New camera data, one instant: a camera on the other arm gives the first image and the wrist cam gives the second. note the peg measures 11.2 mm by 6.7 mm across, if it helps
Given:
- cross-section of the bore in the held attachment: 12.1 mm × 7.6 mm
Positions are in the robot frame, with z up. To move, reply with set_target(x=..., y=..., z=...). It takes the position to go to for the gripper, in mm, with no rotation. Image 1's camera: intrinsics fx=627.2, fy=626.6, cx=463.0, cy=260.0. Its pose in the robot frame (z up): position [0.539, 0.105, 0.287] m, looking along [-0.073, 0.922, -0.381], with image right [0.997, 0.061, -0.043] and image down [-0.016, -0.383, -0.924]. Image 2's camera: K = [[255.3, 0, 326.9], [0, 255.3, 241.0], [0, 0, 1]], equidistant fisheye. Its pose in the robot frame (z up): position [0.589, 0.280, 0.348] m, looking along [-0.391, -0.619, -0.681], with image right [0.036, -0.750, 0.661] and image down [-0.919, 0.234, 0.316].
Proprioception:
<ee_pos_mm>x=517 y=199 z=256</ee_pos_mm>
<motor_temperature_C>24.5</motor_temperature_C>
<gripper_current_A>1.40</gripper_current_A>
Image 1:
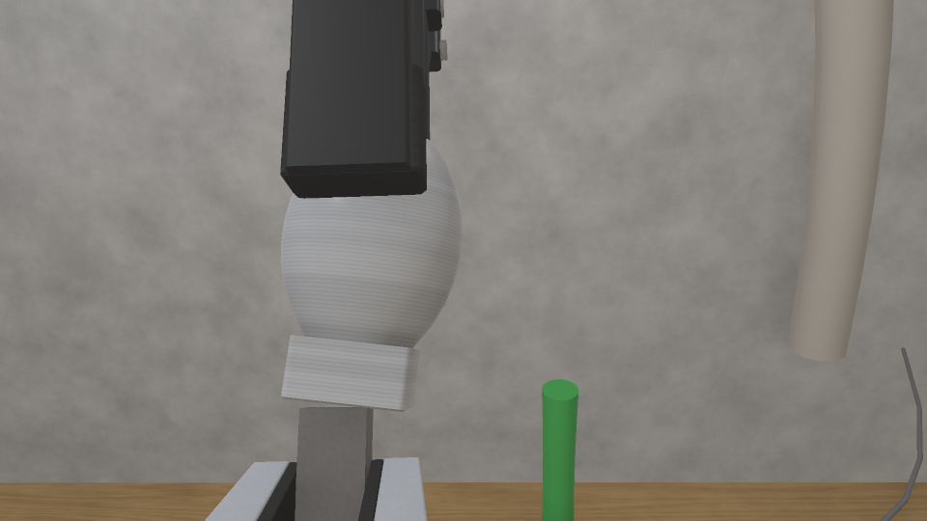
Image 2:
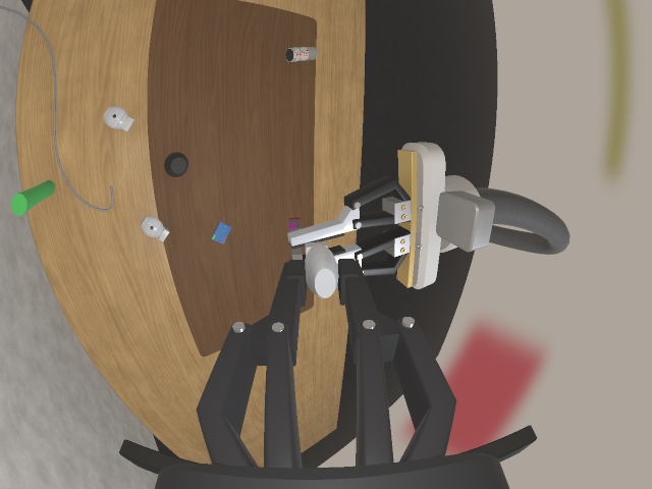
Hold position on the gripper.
set_target(x=517, y=199, z=256)
